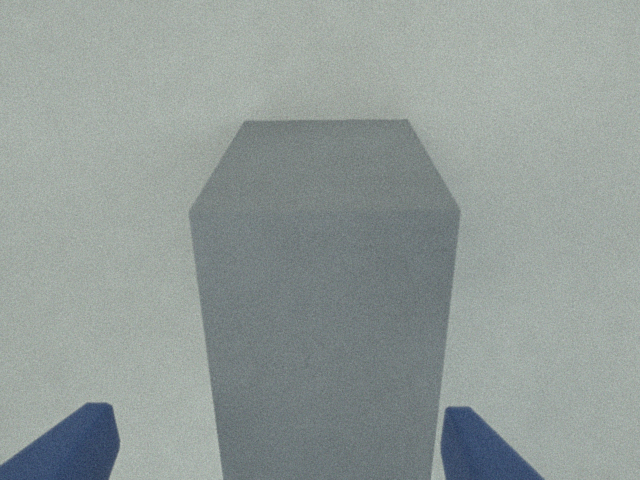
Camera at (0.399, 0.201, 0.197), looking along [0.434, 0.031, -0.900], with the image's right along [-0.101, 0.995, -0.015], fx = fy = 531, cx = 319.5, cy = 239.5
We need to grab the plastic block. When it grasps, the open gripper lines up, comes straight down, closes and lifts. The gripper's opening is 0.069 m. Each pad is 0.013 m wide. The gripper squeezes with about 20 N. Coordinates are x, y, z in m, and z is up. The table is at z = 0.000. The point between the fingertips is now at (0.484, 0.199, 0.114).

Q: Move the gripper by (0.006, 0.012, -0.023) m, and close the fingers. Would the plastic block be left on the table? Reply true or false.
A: true

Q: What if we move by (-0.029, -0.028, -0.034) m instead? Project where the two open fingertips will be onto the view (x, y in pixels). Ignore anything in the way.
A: (43, 220) and (325, 221)

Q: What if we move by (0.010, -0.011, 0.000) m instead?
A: (67, 451) and (382, 455)

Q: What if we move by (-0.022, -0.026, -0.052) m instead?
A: (83, 219) and (328, 221)

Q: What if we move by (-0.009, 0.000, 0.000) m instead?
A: (113, 389) and (451, 393)

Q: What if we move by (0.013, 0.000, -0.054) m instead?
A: (180, 325) and (401, 327)
